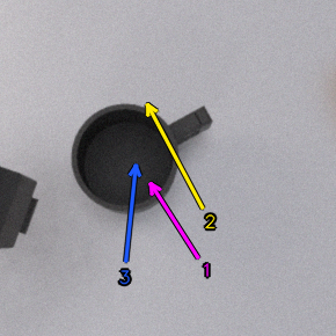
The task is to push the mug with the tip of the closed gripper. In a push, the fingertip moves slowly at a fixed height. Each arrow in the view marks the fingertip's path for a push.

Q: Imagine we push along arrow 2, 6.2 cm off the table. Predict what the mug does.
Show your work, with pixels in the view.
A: The push goes from [202, 207] to [147, 104].
In the view, it goes mostly up.
The center of mass is at [134, 157].
The push's line passes right of the center of mass.
Pushing up, right of the center of mass, turns it counterclockwise.
Answer: It slides, and turns counterclockwise by about 45° (seen from above).
